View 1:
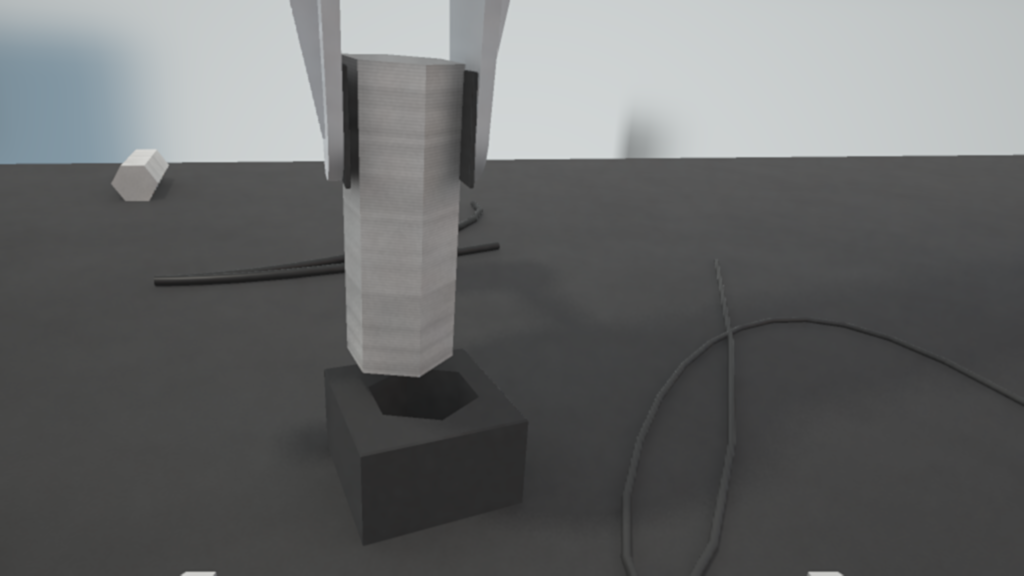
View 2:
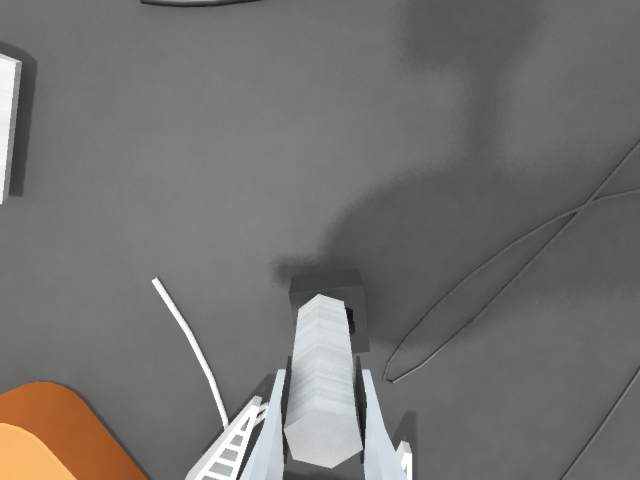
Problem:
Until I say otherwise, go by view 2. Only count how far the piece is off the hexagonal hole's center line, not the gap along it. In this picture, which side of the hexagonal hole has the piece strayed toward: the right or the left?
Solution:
It has strayed toward the left.

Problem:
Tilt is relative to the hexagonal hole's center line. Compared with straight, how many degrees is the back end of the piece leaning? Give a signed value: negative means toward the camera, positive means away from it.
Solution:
+3°

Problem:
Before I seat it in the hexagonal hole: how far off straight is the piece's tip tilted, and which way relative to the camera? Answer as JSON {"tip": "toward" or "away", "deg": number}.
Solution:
{"tip": "toward", "deg": 3}

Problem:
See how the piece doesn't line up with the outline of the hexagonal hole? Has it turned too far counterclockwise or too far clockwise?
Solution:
counterclockwise

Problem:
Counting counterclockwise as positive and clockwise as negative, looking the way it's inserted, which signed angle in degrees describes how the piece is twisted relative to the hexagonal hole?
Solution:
3°

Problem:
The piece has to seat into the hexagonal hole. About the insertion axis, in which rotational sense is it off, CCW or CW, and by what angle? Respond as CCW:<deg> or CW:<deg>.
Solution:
CCW:3

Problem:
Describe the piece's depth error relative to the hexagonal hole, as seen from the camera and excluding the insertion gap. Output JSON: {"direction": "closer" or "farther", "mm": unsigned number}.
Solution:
{"direction": "closer", "mm": 8}
